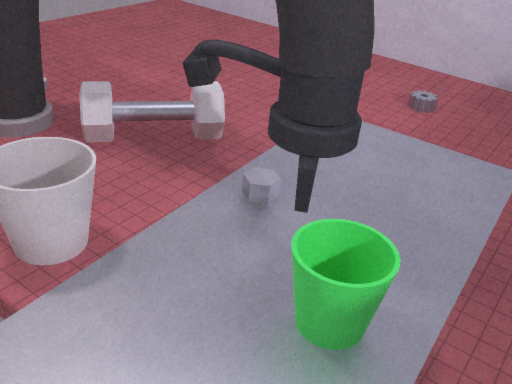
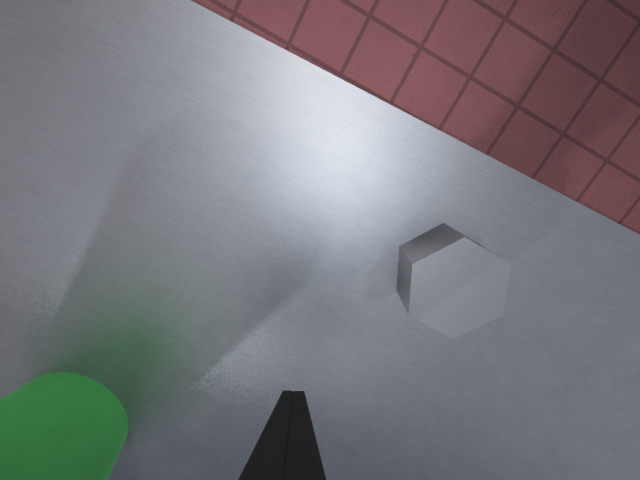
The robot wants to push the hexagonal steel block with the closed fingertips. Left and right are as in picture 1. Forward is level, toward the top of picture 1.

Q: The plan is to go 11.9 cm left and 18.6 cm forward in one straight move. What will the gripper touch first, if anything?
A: The dumbbell
